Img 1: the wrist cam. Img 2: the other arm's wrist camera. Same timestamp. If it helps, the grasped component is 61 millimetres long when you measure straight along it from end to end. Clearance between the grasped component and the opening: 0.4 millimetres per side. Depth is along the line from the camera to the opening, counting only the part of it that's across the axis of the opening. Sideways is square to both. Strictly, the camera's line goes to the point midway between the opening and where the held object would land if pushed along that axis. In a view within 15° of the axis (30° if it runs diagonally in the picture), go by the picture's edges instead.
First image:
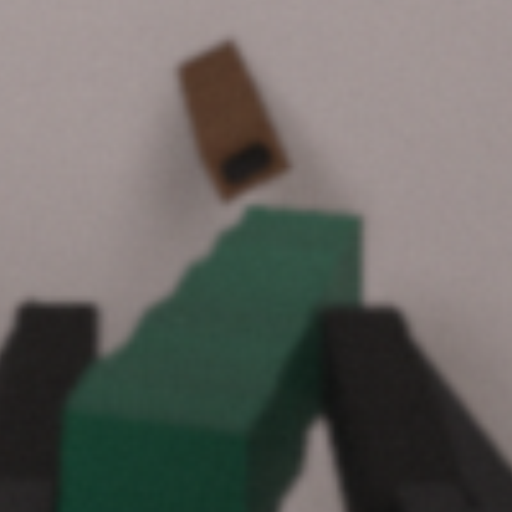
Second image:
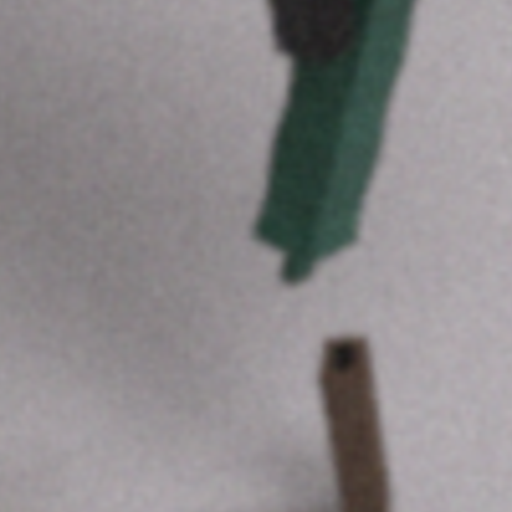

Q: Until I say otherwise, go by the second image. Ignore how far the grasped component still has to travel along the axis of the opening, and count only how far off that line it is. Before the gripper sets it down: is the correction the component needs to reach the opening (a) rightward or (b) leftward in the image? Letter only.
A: a
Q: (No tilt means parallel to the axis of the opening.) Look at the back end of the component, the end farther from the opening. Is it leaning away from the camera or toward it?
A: Away
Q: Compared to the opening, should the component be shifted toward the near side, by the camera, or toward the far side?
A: Toward the far side, 2.0 mm.
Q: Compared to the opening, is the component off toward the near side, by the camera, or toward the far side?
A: Toward the near side, 2.0 mm.
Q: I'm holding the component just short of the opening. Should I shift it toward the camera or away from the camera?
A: I should shift it away from the camera.
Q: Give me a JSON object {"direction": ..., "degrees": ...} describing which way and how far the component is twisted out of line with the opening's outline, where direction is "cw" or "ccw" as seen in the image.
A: {"direction": "cw", "degrees": 28}
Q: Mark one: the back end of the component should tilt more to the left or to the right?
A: left
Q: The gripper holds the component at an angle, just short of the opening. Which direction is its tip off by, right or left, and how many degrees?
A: Left, 21 degrees
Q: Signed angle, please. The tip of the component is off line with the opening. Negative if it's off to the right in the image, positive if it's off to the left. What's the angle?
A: 21°
